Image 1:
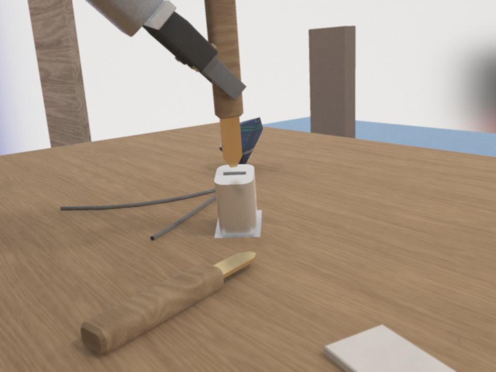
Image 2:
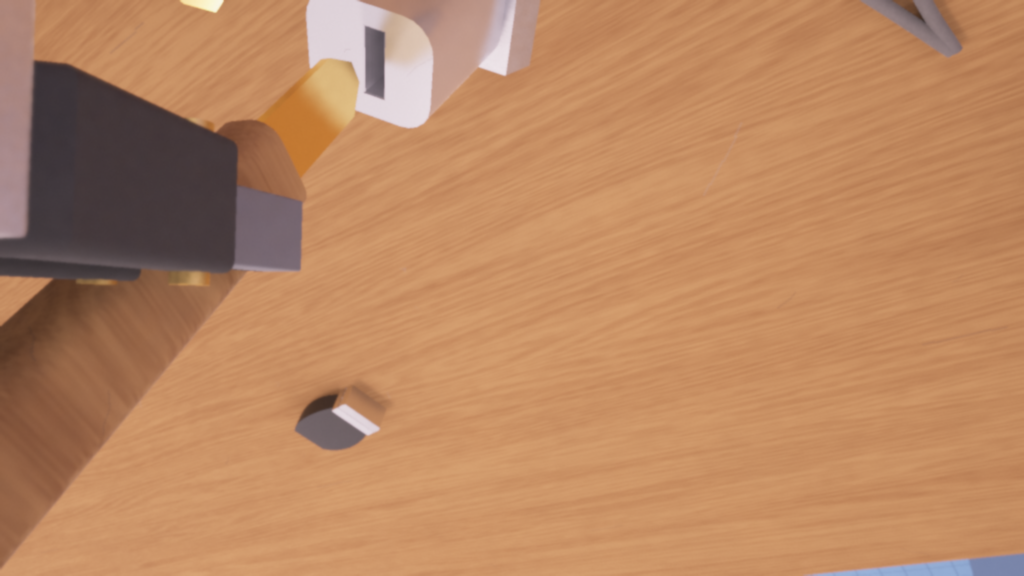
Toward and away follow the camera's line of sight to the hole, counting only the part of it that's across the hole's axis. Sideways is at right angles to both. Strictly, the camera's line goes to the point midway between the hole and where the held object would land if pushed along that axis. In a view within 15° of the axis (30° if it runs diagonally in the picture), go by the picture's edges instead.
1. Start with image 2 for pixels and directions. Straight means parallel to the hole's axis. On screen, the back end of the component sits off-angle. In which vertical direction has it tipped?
Down
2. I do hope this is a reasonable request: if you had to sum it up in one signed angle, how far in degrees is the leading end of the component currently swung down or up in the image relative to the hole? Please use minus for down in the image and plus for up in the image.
+4°
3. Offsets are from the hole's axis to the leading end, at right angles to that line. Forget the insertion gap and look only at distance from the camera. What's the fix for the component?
Move it toward the camera.
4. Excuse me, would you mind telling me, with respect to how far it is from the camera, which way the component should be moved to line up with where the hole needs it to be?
Nearer the camera
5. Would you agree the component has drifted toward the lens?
No
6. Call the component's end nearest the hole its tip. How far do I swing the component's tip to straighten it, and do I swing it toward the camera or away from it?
4°, toward the camera
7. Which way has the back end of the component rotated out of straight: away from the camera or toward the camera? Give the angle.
Toward the camera, 4°
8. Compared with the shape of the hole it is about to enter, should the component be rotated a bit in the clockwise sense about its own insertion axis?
Yes
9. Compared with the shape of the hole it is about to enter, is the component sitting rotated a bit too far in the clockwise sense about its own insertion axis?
No
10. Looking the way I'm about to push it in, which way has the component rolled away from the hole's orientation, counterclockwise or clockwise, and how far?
Counterclockwise, 22°.
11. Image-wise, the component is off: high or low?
High
